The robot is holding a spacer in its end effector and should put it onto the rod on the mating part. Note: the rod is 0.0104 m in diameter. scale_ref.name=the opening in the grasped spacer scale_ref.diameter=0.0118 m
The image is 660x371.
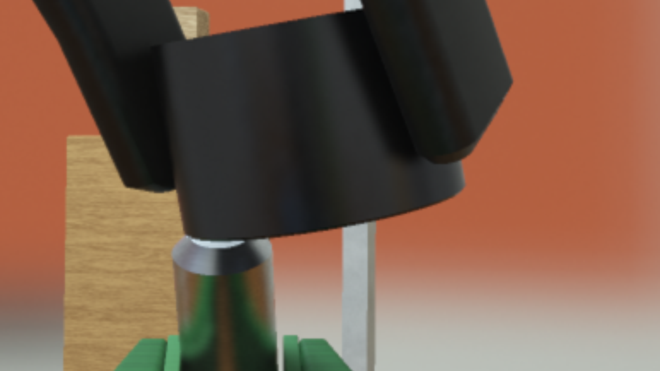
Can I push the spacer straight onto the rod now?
No. Tilt the spacer's back end 7° to the right and 20° toward the viewer, pivoting on its leading end. Move the spacer 10.3 mm to the left and 9.9 mm away from the viewer. Then slide it straight on.
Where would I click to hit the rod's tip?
(220, 233)
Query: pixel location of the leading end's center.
(324, 209)
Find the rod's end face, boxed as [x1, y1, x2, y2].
[189, 218, 251, 248]
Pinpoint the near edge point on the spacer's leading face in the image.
(324, 231)
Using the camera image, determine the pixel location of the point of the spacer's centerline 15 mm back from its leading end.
(296, 53)
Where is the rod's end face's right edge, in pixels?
(251, 231)
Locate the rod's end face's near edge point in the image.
(220, 248)
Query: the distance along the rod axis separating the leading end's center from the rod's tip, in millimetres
7.1 mm
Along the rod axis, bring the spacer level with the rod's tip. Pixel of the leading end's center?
(326, 276)
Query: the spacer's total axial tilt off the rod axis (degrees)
21°
